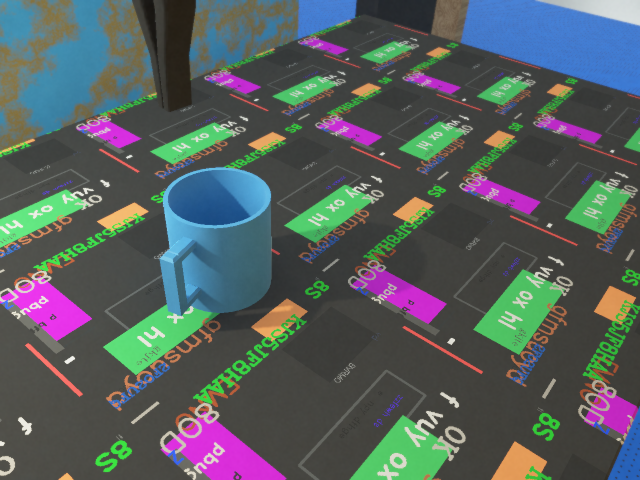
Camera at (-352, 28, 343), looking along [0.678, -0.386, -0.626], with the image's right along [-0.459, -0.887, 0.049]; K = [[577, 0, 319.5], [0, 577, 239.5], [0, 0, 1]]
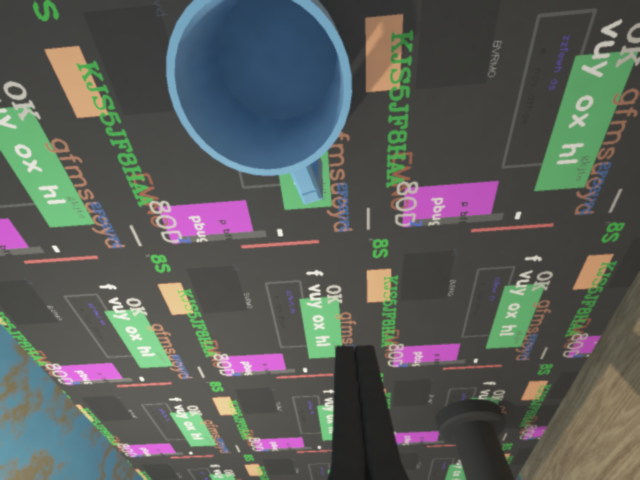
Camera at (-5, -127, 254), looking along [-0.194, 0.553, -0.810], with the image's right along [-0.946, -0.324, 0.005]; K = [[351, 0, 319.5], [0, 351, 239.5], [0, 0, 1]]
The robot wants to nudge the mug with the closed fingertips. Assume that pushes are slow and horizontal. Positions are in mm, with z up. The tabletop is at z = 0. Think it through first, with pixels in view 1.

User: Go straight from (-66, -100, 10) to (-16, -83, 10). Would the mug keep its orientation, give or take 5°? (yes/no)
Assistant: Center of mass: (217, 250)
Path: (276, 320) to (233, 286)
Looking along the push, its line passes 1 mm left of the center of mass.
That leaves almost no lever to turn it.
Answer: yes
